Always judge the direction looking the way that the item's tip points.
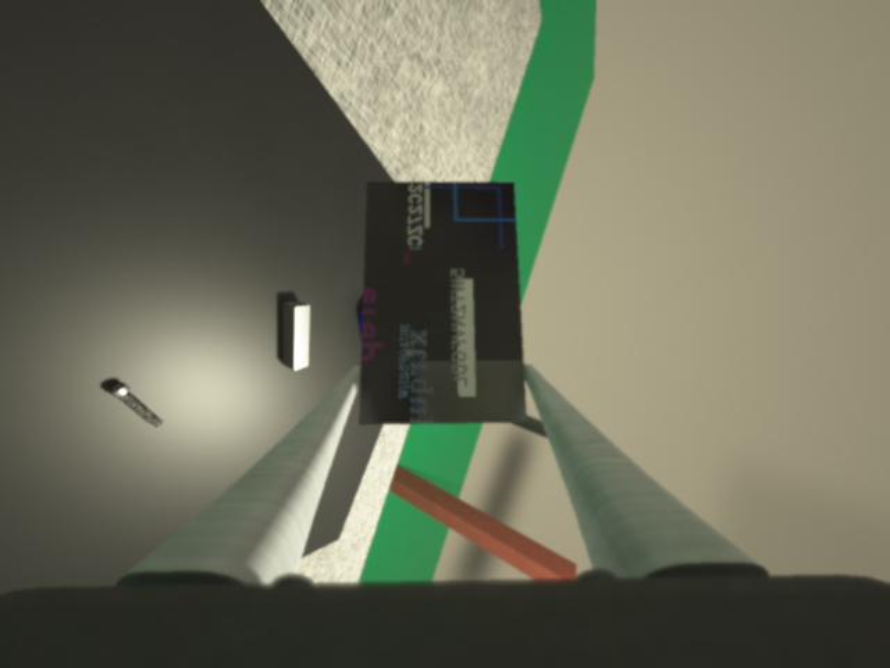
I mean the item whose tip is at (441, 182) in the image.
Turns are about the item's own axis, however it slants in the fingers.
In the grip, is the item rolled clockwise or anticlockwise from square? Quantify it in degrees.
1° clockwise
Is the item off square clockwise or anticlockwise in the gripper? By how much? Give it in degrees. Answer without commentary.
1° clockwise
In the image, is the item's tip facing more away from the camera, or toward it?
away
